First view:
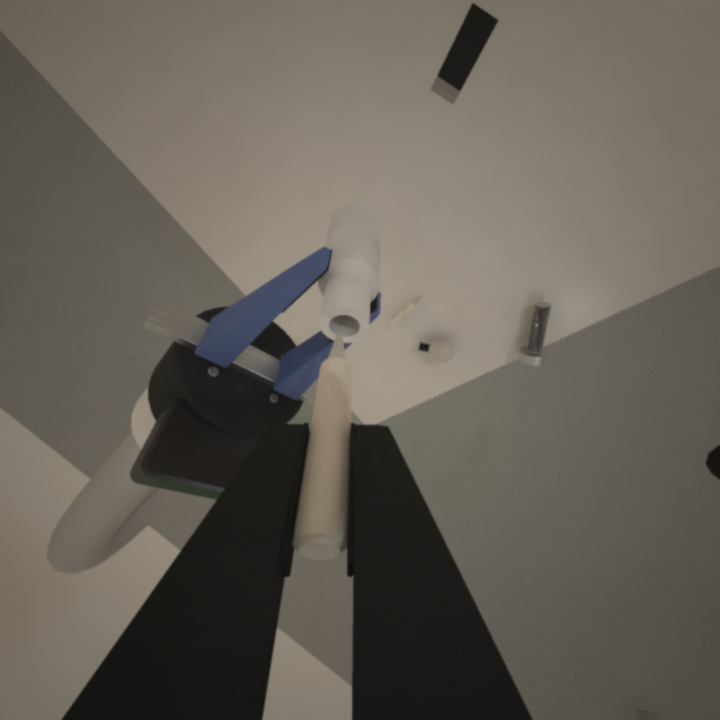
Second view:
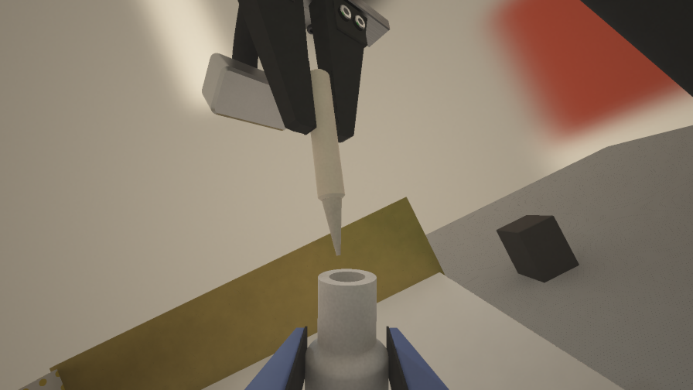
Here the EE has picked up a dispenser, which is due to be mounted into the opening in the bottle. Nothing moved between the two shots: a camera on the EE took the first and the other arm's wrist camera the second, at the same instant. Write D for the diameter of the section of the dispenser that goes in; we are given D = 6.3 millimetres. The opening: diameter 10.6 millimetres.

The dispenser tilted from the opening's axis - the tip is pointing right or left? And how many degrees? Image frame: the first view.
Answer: left, 1.0 deg
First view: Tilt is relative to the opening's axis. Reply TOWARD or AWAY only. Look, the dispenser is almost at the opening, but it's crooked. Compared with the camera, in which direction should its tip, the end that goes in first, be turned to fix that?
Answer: TOWARD
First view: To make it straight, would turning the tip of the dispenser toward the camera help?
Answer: Yes
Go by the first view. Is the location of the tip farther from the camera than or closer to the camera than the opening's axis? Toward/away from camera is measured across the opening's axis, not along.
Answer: closer
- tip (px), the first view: (339, 333)
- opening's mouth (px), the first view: (344, 326)
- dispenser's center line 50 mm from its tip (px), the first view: (326, 479)
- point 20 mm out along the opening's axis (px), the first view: (339, 374)
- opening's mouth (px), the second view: (347, 276)
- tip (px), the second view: (338, 255)
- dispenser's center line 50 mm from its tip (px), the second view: (320, 105)
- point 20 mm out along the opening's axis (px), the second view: (347, 208)
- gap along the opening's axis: 5.9 mm
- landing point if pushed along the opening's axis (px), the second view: (338, 275)
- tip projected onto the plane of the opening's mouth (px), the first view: (341, 320)
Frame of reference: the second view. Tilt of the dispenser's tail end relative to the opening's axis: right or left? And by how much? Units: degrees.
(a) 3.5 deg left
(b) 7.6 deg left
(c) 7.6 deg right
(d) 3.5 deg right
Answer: b
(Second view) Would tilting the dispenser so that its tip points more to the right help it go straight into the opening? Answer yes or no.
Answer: no
